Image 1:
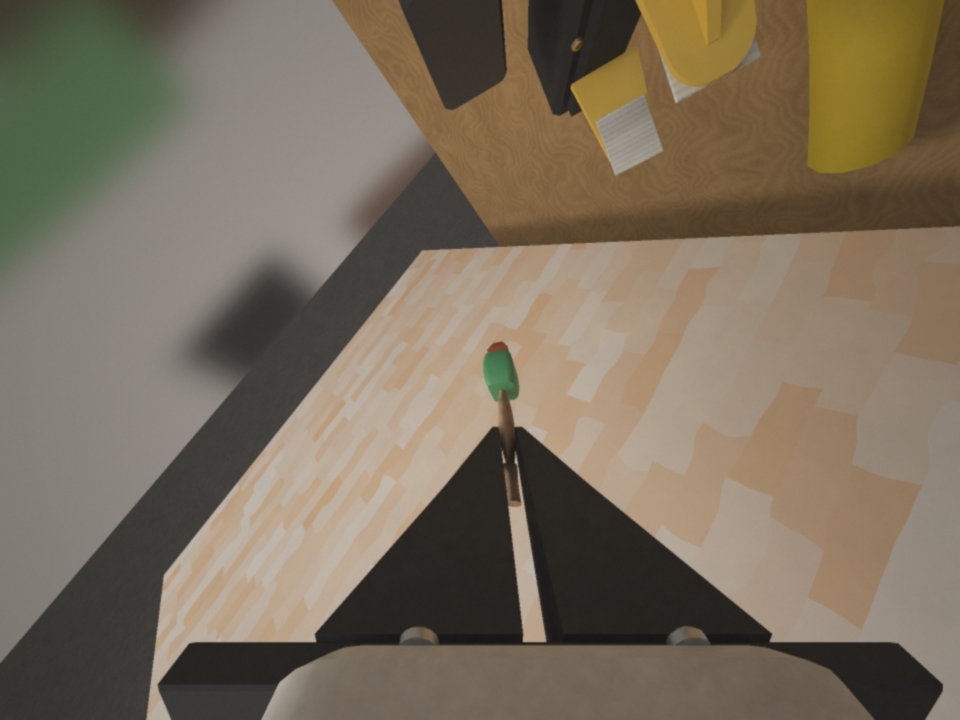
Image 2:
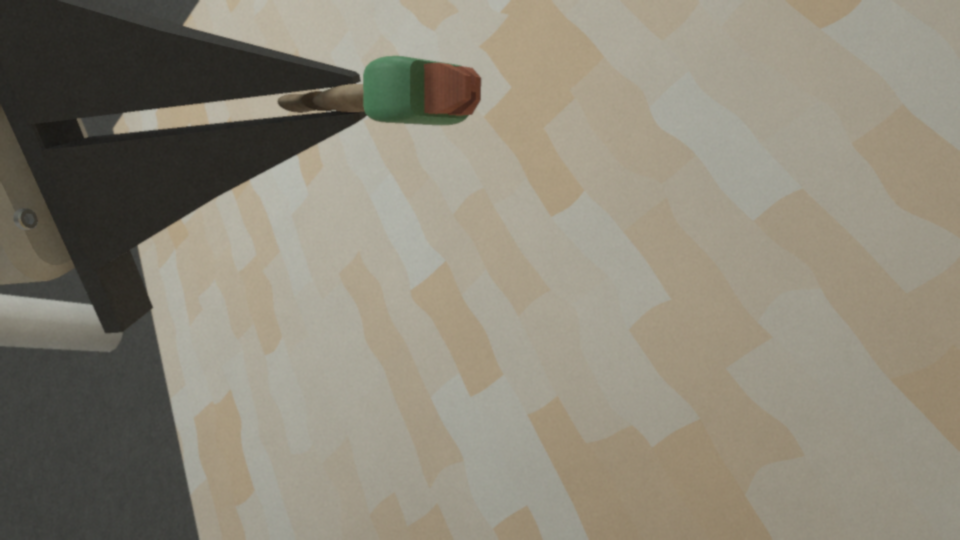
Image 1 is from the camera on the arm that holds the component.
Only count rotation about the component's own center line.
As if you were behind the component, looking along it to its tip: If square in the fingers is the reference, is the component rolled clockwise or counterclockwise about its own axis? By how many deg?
Counterclockwise, 14.0°
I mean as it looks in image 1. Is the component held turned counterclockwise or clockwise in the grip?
Counterclockwise
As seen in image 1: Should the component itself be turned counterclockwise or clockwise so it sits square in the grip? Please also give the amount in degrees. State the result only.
Clockwise, 14.0°
